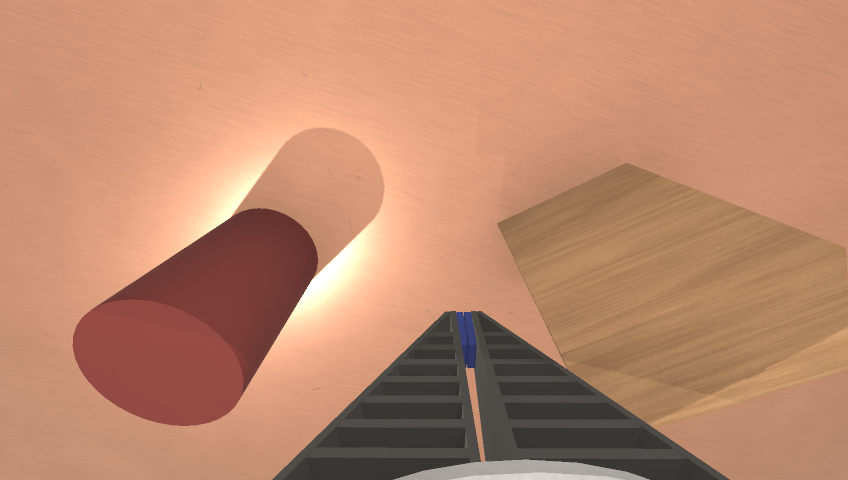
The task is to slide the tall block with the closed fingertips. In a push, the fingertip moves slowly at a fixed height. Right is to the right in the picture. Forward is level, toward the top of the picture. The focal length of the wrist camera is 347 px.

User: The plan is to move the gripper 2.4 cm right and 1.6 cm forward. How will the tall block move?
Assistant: It slides, and turns clockwise by about 30° (seen from above).

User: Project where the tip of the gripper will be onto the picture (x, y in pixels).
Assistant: (547, 279)

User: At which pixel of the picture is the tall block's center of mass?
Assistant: (617, 272)

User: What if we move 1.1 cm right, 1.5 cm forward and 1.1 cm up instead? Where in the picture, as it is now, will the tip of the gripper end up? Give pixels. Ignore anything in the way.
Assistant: (509, 303)

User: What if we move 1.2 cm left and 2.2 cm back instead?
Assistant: (425, 374)
